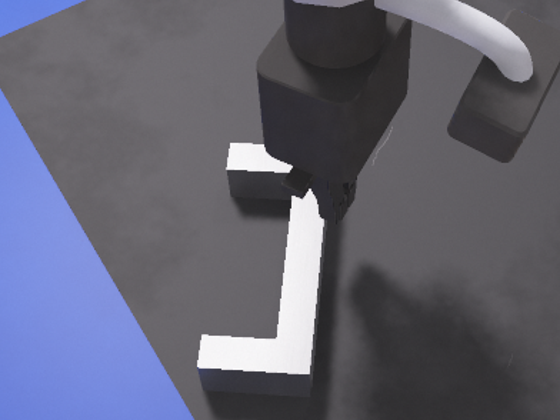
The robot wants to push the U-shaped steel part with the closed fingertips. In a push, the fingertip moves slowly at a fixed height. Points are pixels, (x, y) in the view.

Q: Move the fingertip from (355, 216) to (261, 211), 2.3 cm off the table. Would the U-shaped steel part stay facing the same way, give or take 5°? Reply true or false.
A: false
